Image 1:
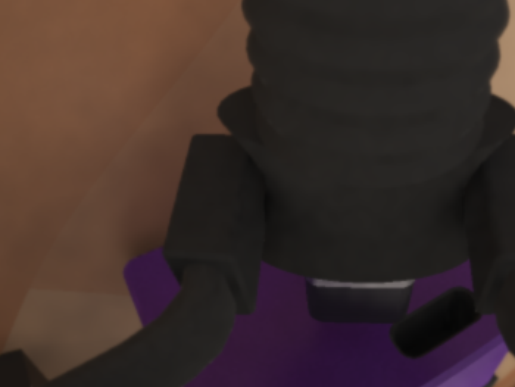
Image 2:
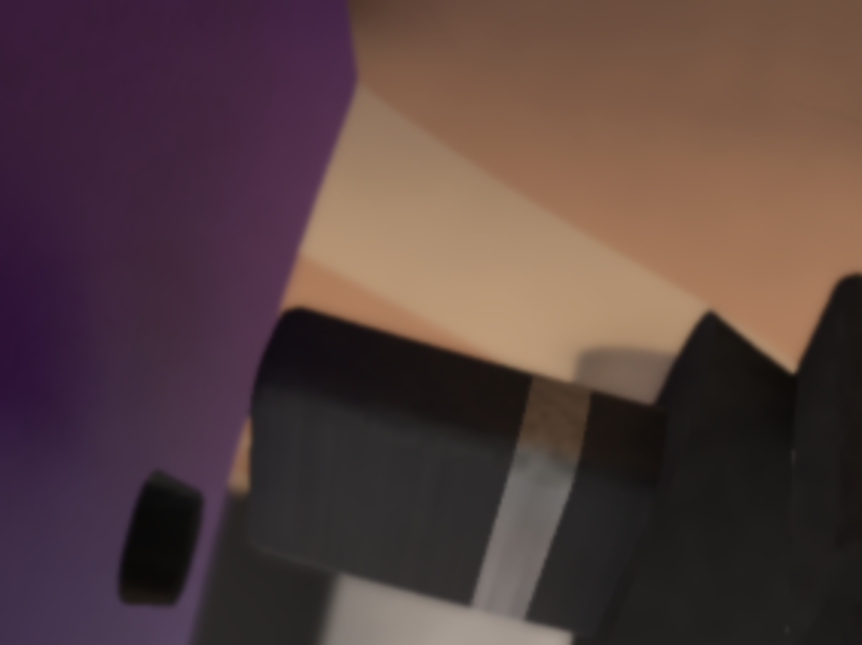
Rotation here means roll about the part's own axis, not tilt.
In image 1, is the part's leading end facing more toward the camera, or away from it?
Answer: away
